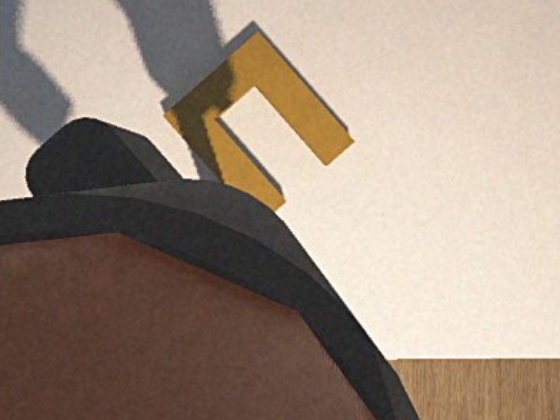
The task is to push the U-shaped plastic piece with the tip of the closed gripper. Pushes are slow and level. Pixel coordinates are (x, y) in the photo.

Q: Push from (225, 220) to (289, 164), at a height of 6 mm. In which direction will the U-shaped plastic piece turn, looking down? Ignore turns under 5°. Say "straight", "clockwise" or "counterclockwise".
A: counterclockwise
